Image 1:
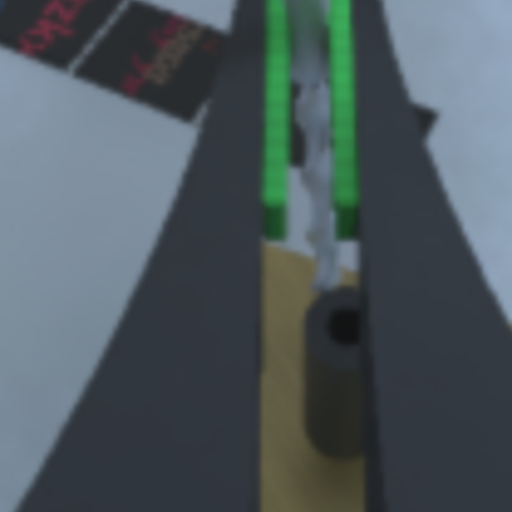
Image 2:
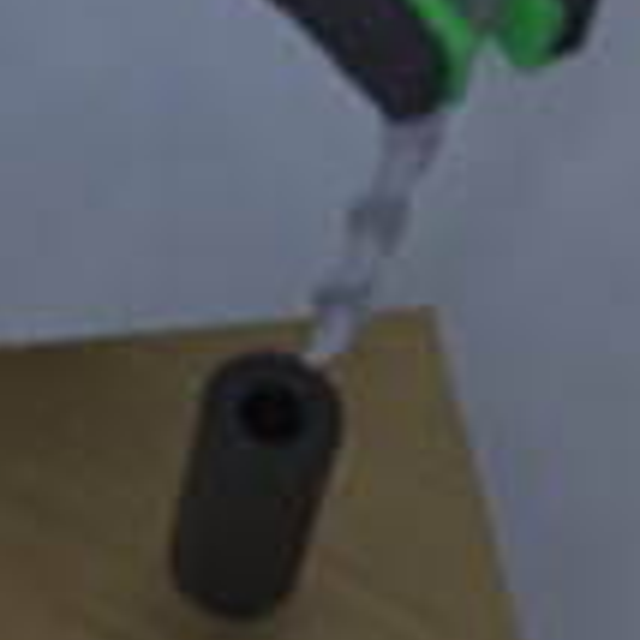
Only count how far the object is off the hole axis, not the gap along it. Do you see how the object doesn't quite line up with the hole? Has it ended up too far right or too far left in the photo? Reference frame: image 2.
It's ended up too far right.
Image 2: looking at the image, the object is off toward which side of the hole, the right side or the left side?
the right side
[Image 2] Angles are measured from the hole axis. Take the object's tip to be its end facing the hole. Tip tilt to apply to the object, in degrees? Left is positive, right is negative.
-4°
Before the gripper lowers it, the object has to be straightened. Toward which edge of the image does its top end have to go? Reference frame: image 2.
Left
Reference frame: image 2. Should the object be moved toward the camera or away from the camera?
toward the camera
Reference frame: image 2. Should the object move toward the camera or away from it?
toward
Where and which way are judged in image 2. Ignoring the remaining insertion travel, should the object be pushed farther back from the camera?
No.
